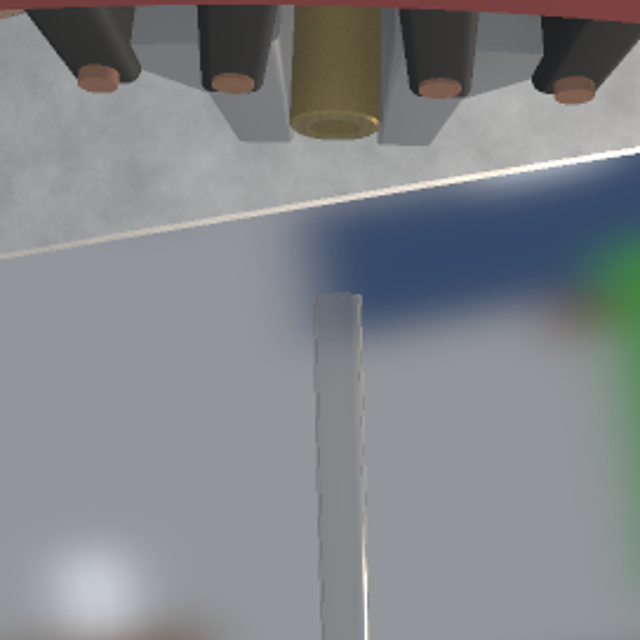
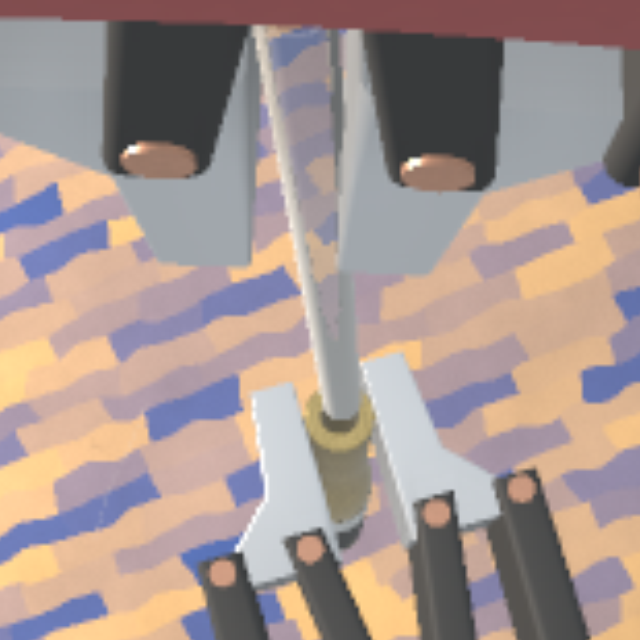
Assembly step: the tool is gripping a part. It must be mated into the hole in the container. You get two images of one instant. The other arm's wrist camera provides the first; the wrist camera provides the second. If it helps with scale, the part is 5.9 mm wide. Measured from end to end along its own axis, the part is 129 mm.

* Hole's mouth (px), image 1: [334, 127]
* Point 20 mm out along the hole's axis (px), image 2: [341, 388]
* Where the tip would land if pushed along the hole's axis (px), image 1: [341, 122]
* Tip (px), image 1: [336, 296]

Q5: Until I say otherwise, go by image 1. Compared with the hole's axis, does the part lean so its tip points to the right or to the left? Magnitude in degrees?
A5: Left, 2.7 degrees
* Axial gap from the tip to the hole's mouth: 22 mm
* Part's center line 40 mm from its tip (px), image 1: [344, 616]

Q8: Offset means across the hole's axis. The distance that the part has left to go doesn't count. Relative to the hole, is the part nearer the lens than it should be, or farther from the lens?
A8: Nearer
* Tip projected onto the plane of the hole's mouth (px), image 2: [339, 431]
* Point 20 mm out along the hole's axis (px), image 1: [331, 279]
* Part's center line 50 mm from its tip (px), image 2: [331, 314]
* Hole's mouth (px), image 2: [339, 415]
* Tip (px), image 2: [341, 401]

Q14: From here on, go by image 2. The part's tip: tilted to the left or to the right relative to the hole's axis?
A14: Right

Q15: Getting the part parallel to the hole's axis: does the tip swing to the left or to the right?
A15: Left
